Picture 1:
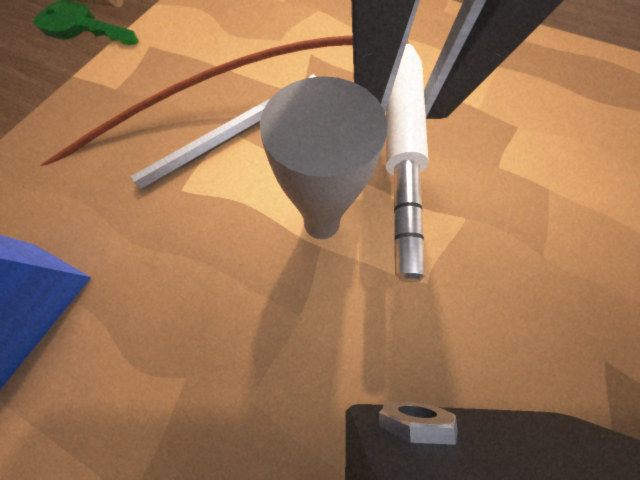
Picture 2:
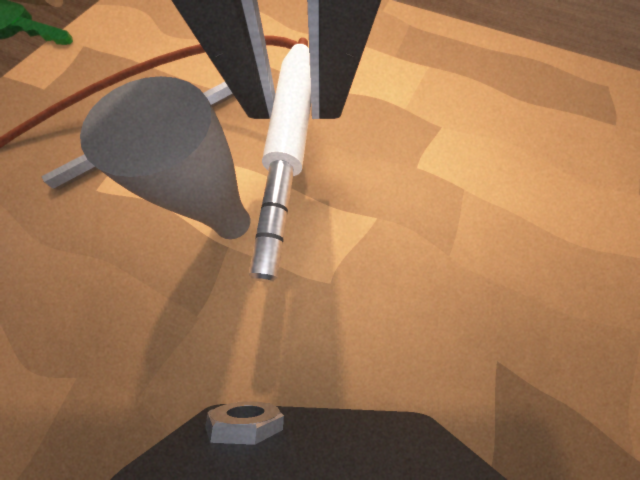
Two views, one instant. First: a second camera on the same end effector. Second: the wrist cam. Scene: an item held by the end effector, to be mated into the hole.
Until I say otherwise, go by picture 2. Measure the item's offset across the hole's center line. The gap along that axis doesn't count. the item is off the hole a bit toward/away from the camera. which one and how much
toward, 1.0 mm
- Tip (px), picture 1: (410, 280)
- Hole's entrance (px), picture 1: (417, 411)
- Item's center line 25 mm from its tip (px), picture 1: (407, 181)
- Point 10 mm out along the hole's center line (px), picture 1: (412, 353)
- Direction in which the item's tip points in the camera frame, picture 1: [-0.09, 0.94, -0.33]
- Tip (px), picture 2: (262, 280)
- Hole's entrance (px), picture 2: (245, 411)
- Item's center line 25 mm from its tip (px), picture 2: (279, 181)
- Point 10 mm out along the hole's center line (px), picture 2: (252, 353)
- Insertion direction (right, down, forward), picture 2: [-0.04, 0.94, -0.33]
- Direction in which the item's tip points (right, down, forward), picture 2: [-0.09, 0.94, -0.33]
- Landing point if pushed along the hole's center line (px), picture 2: (247, 413)
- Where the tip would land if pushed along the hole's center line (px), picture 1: (421, 413)
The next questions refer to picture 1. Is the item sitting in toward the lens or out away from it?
in
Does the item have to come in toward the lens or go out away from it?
out
